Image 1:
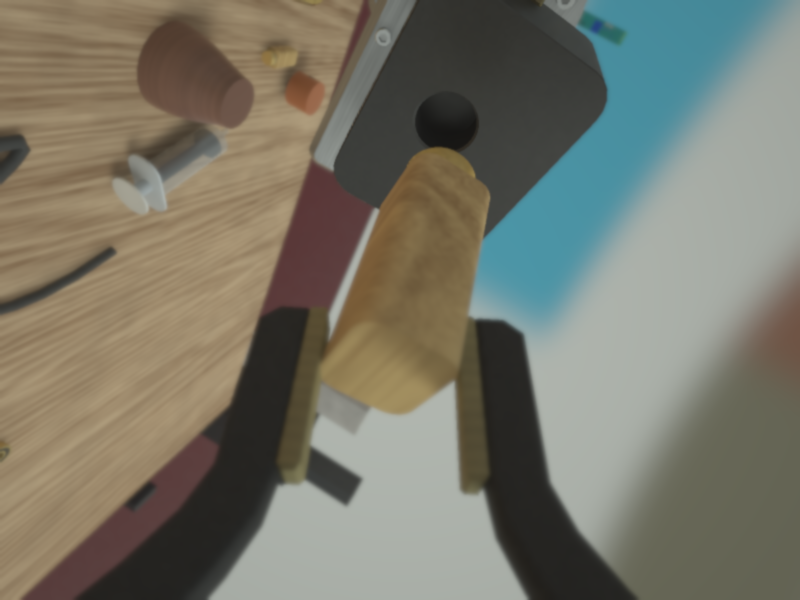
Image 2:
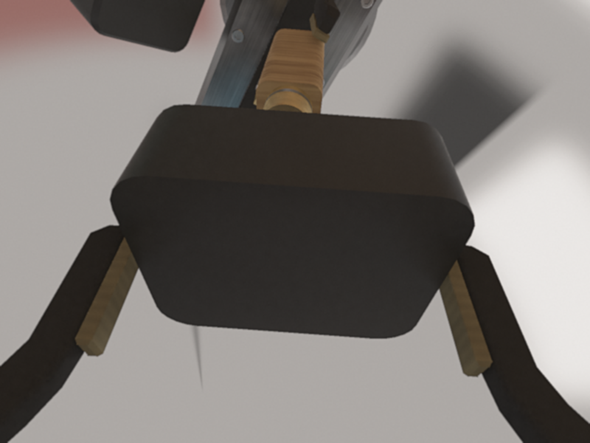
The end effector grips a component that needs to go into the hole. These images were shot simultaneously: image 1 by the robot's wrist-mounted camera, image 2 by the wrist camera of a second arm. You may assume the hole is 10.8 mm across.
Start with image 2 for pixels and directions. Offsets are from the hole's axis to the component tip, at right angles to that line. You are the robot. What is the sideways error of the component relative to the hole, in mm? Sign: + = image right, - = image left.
-1 mm
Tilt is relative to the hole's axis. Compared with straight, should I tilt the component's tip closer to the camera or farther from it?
Closer to the camera.
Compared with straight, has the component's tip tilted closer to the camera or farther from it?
Farther from the camera.
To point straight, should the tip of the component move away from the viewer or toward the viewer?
toward
